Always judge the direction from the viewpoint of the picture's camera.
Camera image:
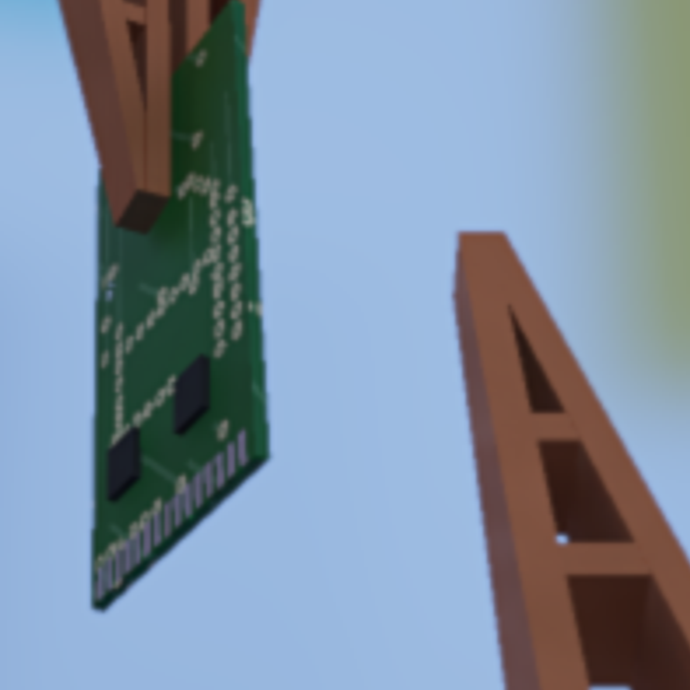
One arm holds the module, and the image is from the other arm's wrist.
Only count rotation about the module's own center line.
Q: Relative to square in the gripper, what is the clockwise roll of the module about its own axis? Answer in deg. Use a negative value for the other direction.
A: +7
